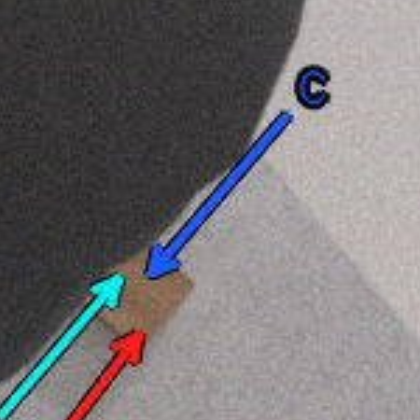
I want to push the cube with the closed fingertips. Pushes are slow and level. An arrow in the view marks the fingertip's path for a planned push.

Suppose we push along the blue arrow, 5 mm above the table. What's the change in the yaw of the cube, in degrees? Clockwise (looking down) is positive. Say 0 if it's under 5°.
0
